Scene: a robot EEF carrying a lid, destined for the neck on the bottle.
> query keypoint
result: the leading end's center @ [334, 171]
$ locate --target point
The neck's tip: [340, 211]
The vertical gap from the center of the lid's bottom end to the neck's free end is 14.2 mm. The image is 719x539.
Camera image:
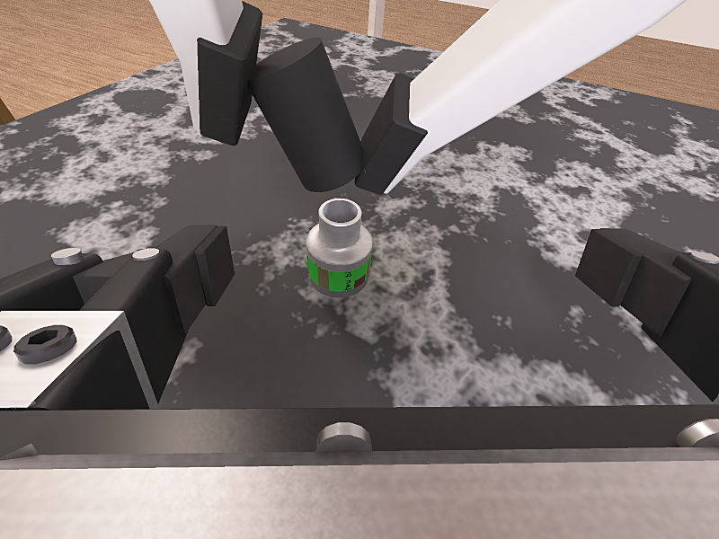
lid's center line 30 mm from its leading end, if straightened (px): [335, 52]
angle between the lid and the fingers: 46°
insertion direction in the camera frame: [-0.06, 0.66, 0.75]
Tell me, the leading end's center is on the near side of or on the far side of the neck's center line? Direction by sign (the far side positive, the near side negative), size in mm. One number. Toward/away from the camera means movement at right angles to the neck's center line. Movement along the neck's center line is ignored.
0
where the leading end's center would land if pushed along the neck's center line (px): [334, 210]
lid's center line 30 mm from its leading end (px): [282, 59]
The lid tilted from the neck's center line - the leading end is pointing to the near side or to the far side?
near side
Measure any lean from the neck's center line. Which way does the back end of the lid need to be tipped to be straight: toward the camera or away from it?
The back end needs to be tipped toward the camera.
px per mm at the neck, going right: 3.2
